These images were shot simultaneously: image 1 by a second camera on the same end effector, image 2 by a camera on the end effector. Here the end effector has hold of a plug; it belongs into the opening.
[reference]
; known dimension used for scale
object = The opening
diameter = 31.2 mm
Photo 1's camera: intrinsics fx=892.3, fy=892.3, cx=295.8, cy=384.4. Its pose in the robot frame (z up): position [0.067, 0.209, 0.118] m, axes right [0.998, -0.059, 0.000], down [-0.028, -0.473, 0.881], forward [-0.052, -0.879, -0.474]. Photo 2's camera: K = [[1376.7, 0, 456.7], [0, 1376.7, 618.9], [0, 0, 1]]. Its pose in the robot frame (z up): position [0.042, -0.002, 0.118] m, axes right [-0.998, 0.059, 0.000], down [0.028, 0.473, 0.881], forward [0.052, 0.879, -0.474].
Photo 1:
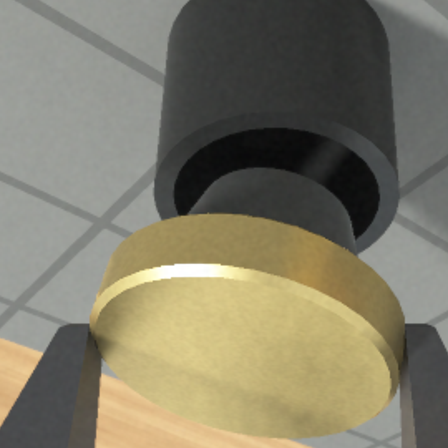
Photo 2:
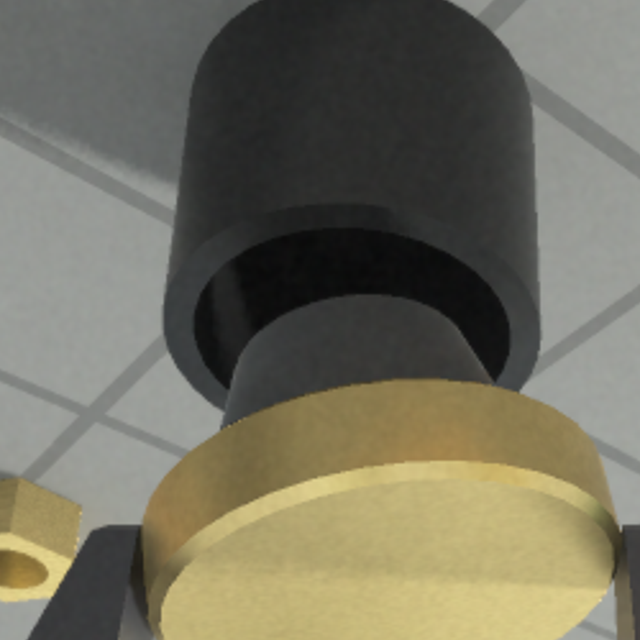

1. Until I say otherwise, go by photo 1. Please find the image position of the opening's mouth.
(276, 202)
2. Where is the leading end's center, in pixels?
(276, 222)
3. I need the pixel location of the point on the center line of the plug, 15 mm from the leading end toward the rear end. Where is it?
(257, 303)
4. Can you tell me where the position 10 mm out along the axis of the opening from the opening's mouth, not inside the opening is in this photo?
(276, 256)
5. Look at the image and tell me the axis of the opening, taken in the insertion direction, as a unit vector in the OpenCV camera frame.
[0.00, -0.88, 0.47]
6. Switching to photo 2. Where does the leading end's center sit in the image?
(352, 373)
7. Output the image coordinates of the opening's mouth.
(353, 341)
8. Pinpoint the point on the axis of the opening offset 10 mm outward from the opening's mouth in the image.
(349, 424)
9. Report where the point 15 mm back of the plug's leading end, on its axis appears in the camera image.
(374, 503)
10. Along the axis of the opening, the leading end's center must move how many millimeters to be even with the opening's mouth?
4 mm
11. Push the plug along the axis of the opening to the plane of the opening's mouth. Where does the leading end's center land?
(353, 342)
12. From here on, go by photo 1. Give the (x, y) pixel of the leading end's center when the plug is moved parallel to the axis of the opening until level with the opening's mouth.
(276, 202)
